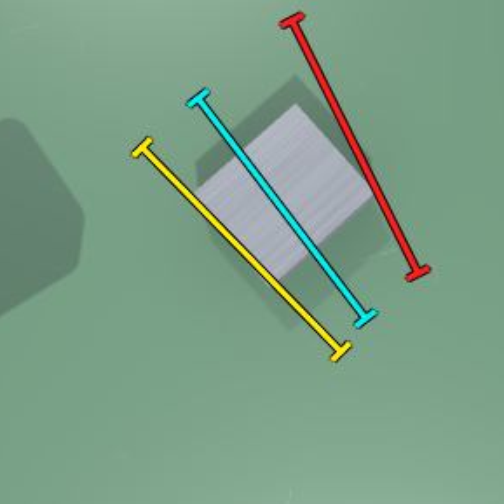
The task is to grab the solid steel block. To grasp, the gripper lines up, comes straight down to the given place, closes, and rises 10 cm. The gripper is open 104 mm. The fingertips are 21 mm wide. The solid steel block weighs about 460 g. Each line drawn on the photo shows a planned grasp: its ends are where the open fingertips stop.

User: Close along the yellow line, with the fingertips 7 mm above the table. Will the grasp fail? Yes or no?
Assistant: No
